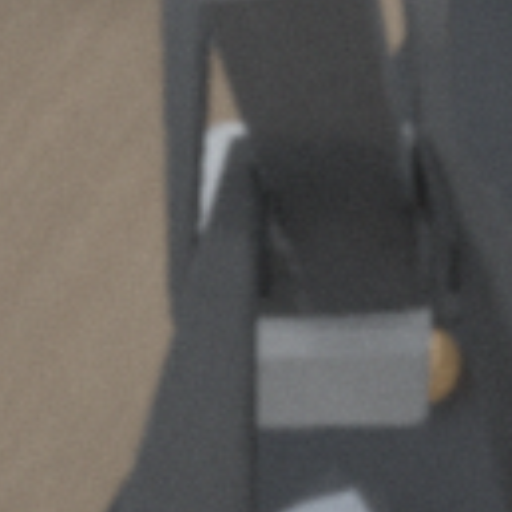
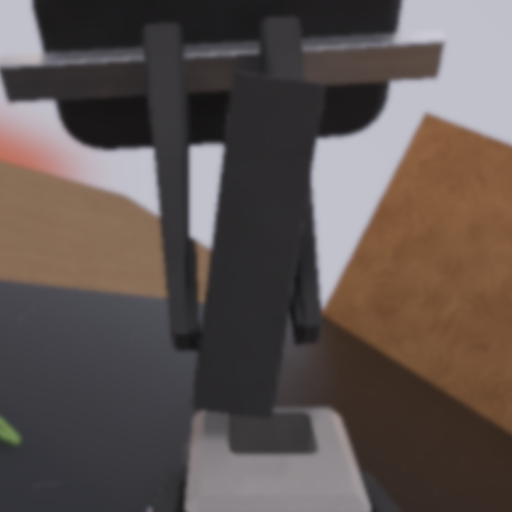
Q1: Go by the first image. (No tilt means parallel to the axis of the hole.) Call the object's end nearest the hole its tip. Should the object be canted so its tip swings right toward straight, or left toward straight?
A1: Left
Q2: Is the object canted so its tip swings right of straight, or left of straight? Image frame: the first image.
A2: Right
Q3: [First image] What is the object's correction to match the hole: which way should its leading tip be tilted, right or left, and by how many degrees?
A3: Left, 7 degrees
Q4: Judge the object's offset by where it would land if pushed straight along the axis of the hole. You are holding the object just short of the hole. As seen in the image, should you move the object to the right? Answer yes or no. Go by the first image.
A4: No
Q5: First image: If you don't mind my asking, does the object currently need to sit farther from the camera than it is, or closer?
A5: farther
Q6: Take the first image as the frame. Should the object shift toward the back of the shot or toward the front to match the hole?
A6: Toward the back
